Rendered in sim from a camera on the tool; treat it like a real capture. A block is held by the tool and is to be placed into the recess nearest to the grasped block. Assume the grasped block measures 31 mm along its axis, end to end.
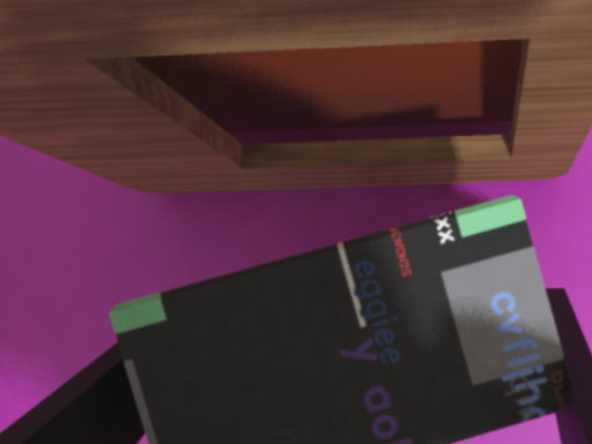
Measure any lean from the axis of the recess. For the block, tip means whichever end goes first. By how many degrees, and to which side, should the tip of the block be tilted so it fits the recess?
15° to the right
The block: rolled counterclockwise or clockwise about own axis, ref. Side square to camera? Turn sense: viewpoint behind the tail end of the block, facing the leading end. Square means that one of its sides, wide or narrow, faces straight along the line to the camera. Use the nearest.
Counterclockwise
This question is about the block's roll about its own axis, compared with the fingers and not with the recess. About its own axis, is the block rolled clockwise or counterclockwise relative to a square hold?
Clockwise
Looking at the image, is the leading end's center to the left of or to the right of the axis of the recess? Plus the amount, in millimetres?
2.3 mm left
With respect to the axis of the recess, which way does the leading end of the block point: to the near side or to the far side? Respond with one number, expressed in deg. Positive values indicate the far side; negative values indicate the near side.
-4
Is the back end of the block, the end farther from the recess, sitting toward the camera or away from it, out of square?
Away from it
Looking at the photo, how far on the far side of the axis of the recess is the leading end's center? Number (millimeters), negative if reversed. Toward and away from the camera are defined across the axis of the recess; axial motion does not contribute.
+1.6
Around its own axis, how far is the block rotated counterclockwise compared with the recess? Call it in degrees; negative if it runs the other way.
-6
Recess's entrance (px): [348, 120]
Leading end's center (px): [337, 254]
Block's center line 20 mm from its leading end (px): [367, 360]
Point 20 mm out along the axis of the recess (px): [349, 230]
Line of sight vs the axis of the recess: 72 degrees
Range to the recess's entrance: 12.6 cm
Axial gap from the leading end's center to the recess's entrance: 24.1 mm
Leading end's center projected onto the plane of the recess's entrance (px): [335, 123]
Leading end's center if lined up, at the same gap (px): [350, 253]
